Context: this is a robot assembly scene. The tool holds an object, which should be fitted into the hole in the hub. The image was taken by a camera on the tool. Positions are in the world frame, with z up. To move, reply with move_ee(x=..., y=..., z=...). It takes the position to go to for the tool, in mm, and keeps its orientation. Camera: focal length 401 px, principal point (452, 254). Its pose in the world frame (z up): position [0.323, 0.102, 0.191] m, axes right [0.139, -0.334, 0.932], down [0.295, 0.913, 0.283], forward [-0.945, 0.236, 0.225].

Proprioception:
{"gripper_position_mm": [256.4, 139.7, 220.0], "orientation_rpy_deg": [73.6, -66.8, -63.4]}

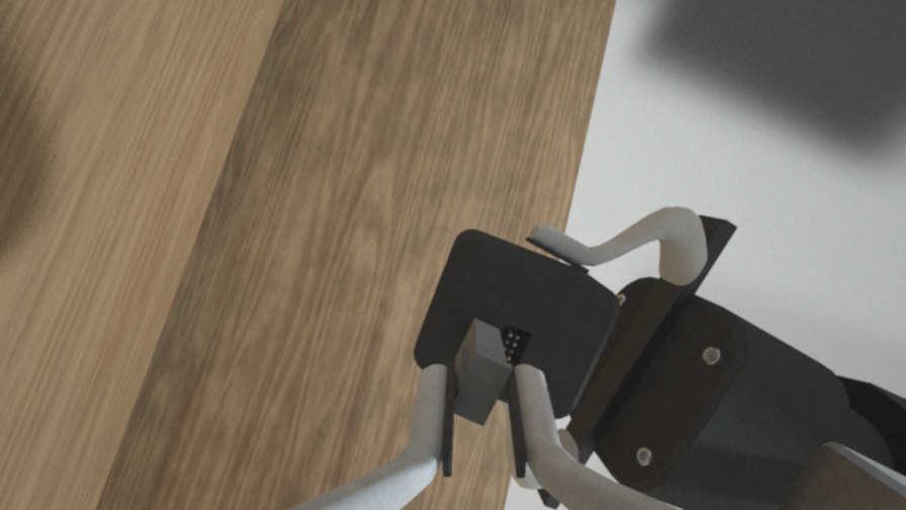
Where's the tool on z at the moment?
220.0
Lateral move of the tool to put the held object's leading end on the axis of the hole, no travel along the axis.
move_ee(x=258.3, y=139.5, z=228.7)
